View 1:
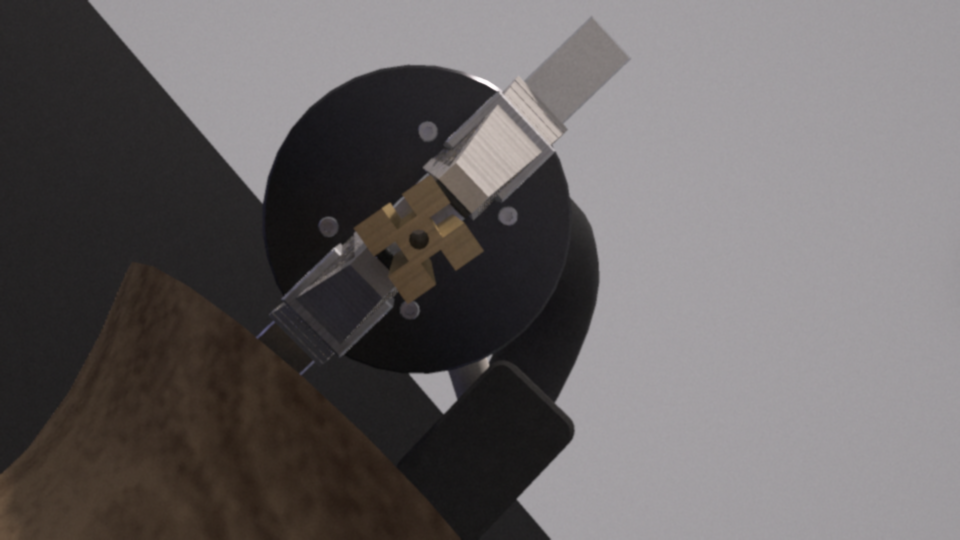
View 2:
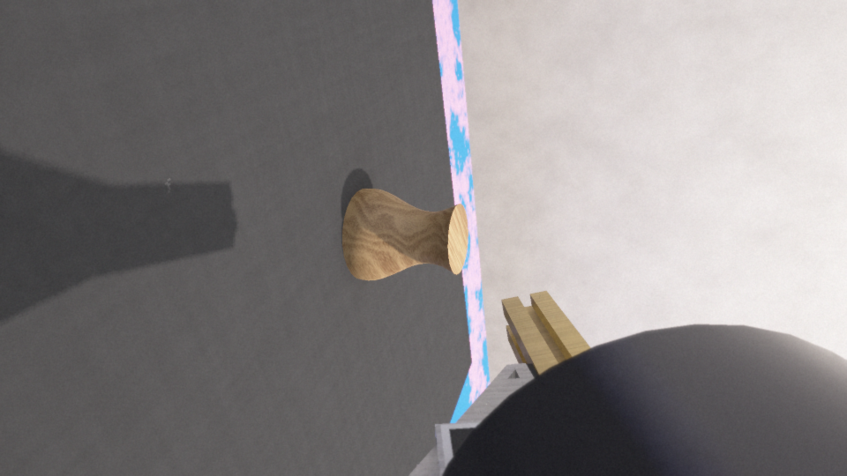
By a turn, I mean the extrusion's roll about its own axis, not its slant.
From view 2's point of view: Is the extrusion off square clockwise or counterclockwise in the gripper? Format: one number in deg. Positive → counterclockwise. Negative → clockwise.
9
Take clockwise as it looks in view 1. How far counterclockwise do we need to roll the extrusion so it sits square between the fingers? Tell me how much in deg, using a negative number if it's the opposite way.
9
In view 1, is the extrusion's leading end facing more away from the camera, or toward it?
toward
